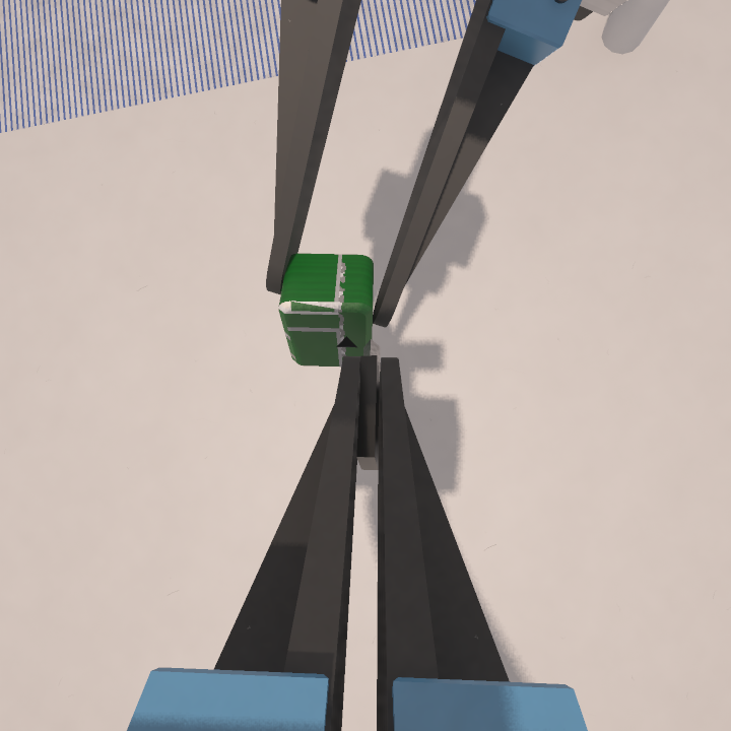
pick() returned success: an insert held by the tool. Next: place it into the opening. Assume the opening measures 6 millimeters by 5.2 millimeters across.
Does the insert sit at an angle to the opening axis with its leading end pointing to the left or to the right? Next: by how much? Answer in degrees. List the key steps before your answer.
Leading end at (371, 344)
30 mm back along its center line: (368, 444)
If it were straight, that would be at (369, 442)
The difference has a component of 0.8 px to the left
At about 3.98 px/mm, that's 0.8 / 3.98 = 0.2 mm
Its tail end leans asin(0.2 / 30) = 0° that way
Answer: 0°
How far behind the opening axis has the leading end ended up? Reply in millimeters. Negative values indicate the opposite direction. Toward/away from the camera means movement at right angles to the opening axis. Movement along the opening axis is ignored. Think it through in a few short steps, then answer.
Leading end at (371, 344), opening at (346, 343)
Gap along the axis ≈ 2.4 mm
Pushed straight in, it lands at (371, 337)
Its miss has a component of 7.2 px toward the viewer
Scale that way ≈ 1.97 px/mm
Offset = 7.2 / 1.97 = 3.7 mm
Answer: -3.7
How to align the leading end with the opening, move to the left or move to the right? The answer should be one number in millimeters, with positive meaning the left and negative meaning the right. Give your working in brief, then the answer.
Leading end at (371, 344), opening at (346, 343)
Gap along the axis ≈ 2.4 mm
Pushed straight in, it lands at (371, 337)
Its miss has a component of 24.5 px to the right
Scale that way ≈ 3.37 px/mm
Offset = 24.5 / 3.37 = 7.3 mm
Answer: 7.3
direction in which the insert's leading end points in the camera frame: [0.03, -0.87, 0.49]
